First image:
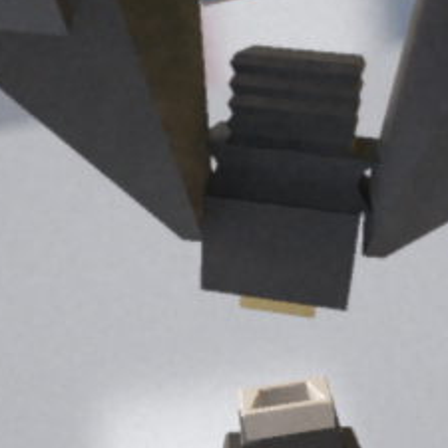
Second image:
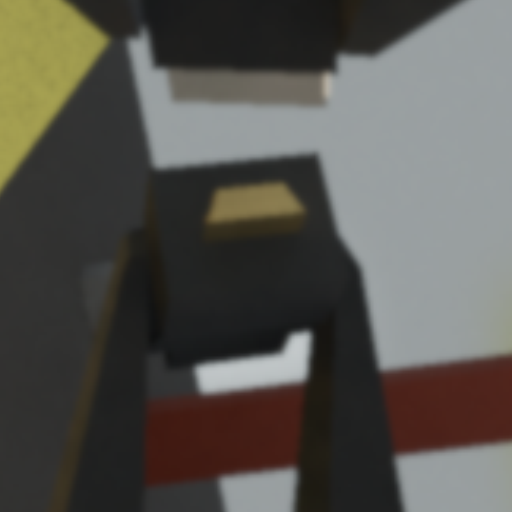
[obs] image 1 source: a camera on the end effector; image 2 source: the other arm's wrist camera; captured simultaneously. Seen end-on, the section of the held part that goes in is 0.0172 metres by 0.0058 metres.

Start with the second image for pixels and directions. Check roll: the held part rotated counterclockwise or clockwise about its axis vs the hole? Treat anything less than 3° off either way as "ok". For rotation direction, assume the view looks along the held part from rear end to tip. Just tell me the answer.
Clockwise
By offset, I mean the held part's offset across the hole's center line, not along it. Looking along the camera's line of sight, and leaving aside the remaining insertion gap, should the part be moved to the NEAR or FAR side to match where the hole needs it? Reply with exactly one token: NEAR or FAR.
FAR
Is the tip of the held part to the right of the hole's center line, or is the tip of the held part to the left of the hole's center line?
Left
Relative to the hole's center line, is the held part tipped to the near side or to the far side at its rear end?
Far side
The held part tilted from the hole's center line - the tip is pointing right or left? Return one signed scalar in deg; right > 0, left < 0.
10
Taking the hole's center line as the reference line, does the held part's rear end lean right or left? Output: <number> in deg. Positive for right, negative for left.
-10
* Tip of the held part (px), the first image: (278, 307)
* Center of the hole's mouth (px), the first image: (285, 394)
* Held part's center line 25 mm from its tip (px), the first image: (288, 203)
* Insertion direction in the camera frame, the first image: [0.12, 0.84, 0.54]
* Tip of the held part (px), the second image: (253, 201)
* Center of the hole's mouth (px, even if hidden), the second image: (252, 79)
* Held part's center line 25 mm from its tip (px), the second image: (235, 262)
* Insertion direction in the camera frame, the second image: [-0.08, -0.67, -0.74]
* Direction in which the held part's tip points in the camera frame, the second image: [0.11, -0.55, -0.83]
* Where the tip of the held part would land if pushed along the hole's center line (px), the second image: (243, 89)
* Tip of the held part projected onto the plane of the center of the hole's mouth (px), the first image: (290, 399)
